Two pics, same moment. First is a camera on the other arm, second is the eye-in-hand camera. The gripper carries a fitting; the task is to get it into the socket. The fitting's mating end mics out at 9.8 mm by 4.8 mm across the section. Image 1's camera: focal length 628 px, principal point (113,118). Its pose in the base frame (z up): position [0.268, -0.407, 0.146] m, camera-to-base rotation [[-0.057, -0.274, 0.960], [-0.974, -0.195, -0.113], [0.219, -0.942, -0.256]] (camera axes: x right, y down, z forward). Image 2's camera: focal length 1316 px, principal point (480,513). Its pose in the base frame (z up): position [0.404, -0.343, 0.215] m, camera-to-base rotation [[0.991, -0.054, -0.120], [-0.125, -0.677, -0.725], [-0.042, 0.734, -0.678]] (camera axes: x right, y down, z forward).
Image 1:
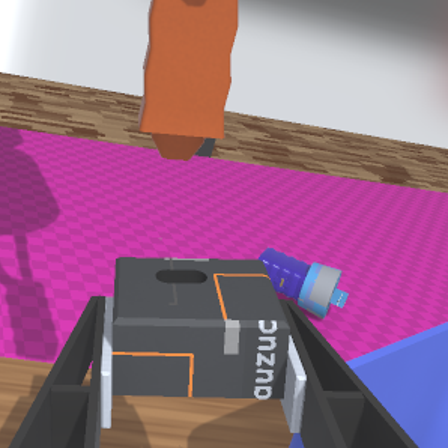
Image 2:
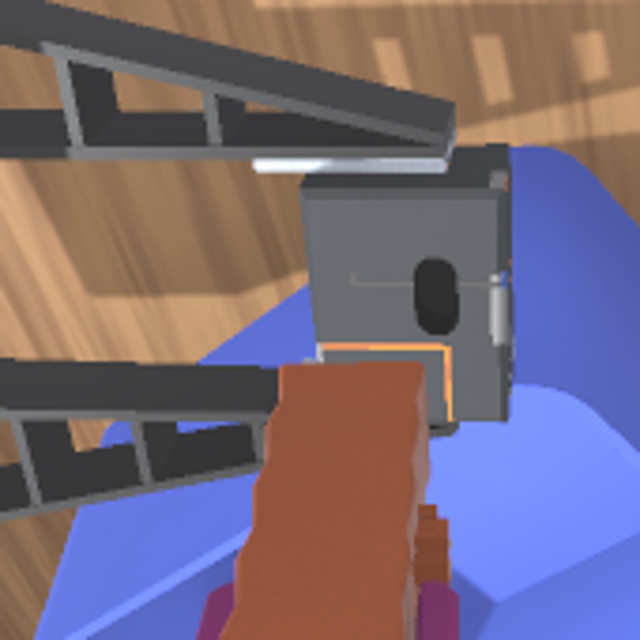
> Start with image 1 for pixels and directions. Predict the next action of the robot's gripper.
Tilt the fitting's tail end 4 degrees left and 4 degrees toward the camera, pivoting on its leading end. Move the fitting 1.9 mm right and 5.4 mm away from the camera. Then push it straight in.
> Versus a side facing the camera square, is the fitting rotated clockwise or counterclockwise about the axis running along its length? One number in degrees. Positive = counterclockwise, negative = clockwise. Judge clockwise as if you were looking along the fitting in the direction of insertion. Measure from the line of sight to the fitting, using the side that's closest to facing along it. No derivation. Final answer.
5
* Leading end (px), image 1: (175,157)
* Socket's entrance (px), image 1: (181,276)
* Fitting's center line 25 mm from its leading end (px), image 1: (190,20)
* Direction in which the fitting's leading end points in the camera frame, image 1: [-0.08, 0.97, 0.22]
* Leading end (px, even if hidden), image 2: (361,390)
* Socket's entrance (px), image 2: (436,297)
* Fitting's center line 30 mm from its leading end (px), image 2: (335,583)
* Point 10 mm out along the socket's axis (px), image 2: (428,335)
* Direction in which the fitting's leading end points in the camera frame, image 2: [0.00, -0.63, 0.77]
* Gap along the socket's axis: 27.3 mm
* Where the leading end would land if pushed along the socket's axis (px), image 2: (393,279)
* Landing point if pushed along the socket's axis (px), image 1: (171,289)
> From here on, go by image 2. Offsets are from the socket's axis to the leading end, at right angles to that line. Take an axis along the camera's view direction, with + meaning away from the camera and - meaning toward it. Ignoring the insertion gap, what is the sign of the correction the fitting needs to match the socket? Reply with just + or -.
+
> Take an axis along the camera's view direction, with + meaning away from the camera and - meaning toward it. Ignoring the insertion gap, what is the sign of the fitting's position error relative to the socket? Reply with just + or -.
-
